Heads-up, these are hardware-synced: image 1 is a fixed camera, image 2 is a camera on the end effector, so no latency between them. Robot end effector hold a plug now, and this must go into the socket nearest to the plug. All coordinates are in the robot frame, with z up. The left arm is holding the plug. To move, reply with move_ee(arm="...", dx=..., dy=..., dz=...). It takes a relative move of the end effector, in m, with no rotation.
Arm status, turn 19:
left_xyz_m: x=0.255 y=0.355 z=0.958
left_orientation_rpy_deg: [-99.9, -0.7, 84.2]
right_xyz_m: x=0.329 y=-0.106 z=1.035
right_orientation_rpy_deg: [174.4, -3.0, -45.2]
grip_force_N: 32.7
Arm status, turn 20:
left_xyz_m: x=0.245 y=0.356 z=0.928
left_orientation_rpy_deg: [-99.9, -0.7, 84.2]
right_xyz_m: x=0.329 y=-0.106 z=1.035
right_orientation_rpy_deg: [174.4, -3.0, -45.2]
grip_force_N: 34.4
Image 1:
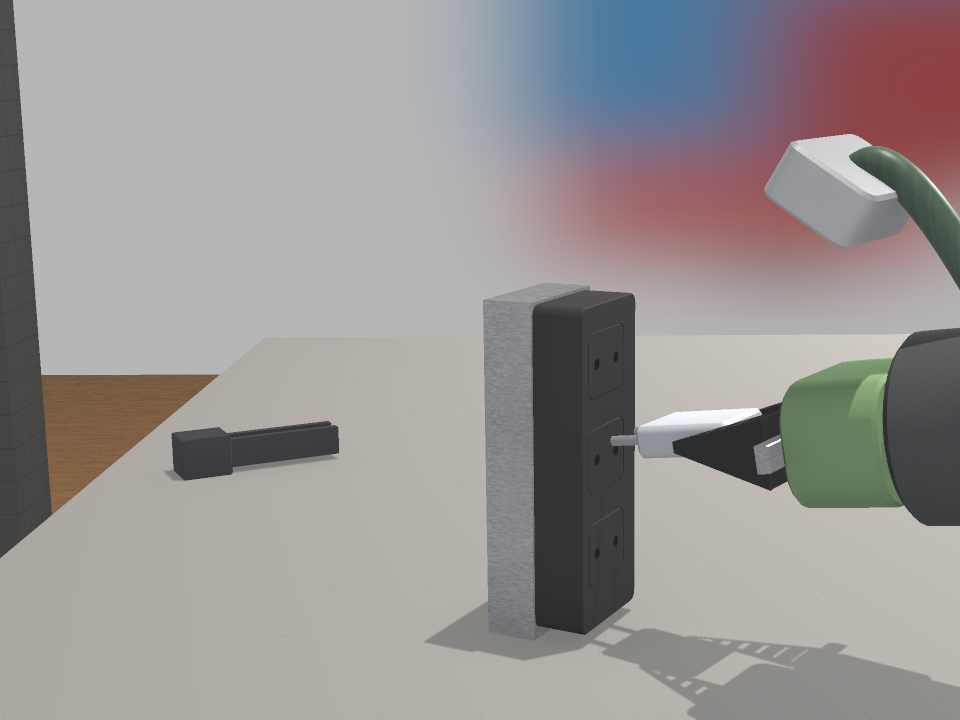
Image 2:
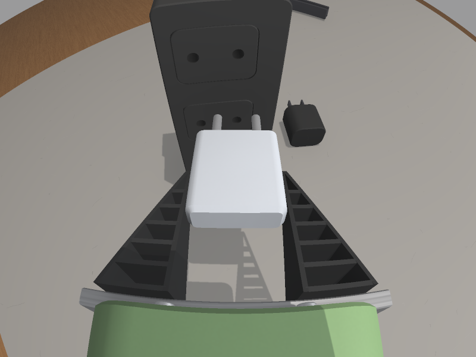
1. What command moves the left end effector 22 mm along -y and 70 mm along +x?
move_ee(arm="left", dx=0.070, dy=-0.022, dz=0.000)
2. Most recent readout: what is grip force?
34.4 N
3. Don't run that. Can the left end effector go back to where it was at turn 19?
move_ee(arm="left", dx=0.010, dy=-0.001, dz=0.030)
